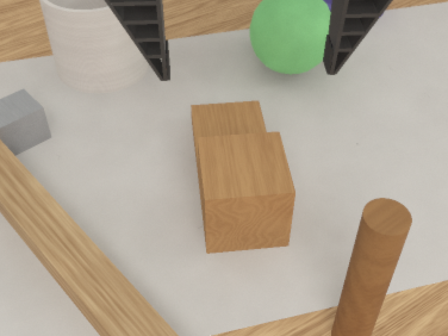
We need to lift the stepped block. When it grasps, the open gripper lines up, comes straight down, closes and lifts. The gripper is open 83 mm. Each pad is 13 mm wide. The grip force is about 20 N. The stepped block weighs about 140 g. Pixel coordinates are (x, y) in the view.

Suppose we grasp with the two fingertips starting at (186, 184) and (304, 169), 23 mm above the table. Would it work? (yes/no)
yes
